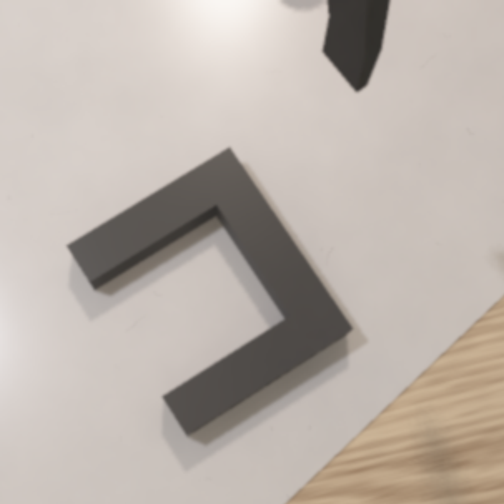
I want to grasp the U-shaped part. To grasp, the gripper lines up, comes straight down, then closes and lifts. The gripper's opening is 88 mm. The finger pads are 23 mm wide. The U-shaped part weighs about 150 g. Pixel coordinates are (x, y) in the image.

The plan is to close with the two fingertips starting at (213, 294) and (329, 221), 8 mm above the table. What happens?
It's held firmly, and lifts cleanly.
